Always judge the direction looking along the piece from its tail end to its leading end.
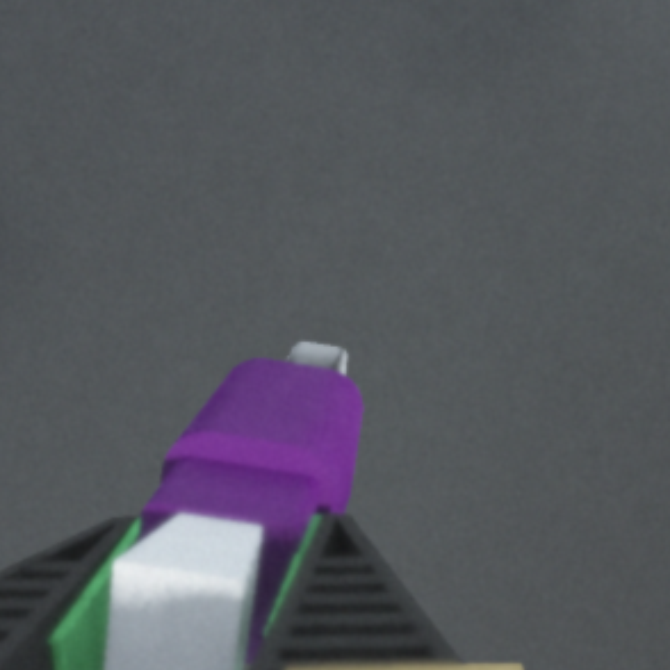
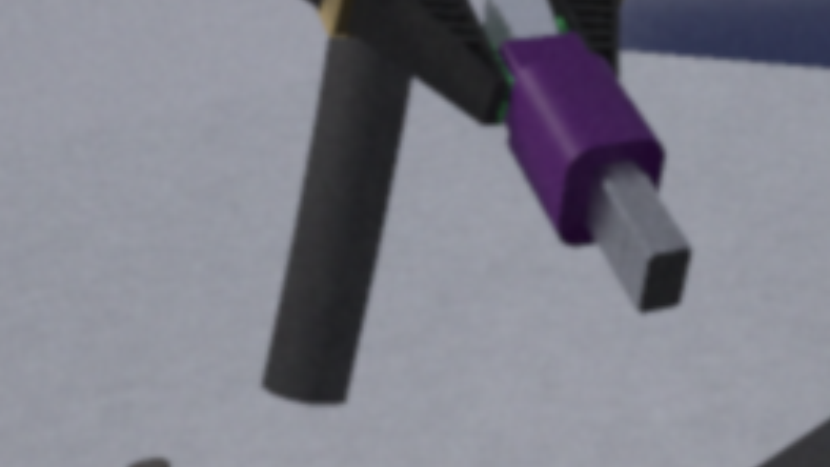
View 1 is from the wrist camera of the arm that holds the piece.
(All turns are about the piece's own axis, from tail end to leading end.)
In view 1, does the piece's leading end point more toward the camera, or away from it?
Away
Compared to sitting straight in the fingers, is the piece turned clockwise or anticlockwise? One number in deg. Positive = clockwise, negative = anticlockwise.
11
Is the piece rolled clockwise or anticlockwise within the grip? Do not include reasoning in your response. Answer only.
Clockwise
